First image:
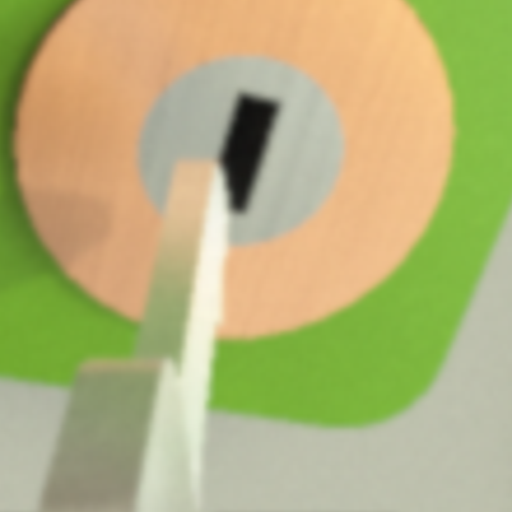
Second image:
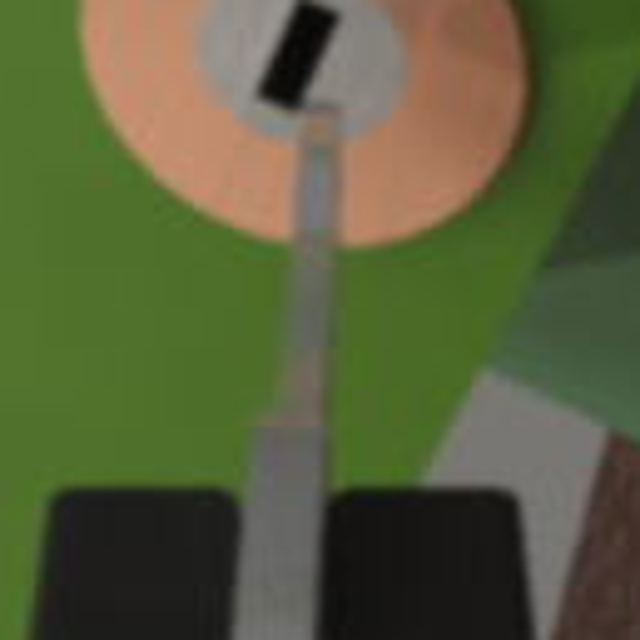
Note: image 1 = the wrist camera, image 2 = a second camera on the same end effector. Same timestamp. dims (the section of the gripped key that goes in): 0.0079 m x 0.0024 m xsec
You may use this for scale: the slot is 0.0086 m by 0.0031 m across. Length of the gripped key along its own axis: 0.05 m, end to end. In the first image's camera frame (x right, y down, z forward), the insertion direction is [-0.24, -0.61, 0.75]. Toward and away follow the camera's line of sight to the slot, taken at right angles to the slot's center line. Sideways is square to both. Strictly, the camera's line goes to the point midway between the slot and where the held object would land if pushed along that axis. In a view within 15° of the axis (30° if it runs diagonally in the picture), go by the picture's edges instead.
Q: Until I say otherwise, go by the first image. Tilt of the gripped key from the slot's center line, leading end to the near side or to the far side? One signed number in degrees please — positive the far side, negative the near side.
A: 6
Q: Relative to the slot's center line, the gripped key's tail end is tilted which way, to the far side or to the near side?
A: Near side
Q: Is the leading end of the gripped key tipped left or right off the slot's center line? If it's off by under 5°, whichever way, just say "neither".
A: Right
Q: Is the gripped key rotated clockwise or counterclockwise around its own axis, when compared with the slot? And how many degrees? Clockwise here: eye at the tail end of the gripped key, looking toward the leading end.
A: 21° counterclockwise
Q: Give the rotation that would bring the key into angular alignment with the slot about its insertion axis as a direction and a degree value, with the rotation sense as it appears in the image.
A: clockwise 21 deg
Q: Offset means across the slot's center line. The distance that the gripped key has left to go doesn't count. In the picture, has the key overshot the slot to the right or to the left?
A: It has overshot to the left.
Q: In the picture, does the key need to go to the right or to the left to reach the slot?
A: It needs to go to the right.
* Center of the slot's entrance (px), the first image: [242, 154]
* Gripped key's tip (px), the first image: [206, 200]
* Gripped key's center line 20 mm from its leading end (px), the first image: [179, 361]
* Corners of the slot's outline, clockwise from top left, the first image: [238, 90], [282, 101], [246, 215], [202, 205]
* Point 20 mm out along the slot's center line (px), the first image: [295, 312]
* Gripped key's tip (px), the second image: [323, 118]
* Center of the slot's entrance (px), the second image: [298, 55]
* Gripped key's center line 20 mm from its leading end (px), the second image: [307, 345]
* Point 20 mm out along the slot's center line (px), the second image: [210, 236]
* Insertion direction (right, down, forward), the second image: [0.24, -0.40, 0.88]
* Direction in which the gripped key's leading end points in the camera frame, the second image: [0.05, -0.48, 0.87]
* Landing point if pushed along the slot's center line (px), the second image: [347, 65]
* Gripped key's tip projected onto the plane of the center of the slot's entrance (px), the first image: [193, 155]
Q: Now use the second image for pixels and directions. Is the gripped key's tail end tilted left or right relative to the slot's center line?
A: Right
